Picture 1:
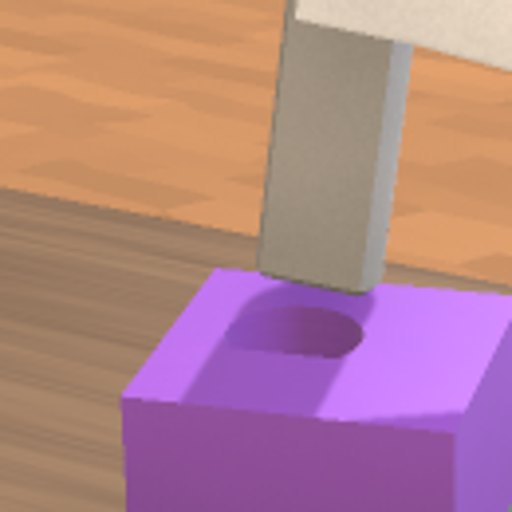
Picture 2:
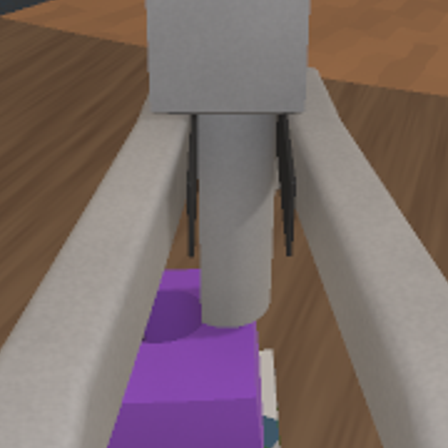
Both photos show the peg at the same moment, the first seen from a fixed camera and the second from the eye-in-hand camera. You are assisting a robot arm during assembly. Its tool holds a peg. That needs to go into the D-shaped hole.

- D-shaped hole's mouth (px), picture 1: (293,335)
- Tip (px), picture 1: (317,277)
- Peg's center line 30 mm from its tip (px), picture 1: (345,57)
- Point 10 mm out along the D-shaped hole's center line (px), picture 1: (291,263)
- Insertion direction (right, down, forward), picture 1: [0.05, 0.92, 0.39]
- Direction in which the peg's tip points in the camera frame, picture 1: [-0.09, 0.93, 0.35]
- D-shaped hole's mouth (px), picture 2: (161,315)
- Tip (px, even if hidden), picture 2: (226,301)
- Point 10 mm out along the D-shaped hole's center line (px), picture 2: (154,275)
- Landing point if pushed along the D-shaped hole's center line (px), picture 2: (227,310)
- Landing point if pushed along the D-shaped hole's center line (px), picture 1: (318,293)

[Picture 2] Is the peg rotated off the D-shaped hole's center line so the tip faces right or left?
Left

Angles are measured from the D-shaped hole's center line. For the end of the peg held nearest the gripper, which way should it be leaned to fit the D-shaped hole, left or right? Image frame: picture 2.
left

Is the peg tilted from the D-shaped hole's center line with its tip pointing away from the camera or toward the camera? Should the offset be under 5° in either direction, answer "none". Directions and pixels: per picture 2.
Away

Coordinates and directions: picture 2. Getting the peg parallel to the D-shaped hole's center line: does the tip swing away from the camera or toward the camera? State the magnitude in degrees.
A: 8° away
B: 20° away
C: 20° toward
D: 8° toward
D

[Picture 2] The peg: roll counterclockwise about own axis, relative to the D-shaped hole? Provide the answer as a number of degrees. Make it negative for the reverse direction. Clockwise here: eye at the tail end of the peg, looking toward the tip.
0
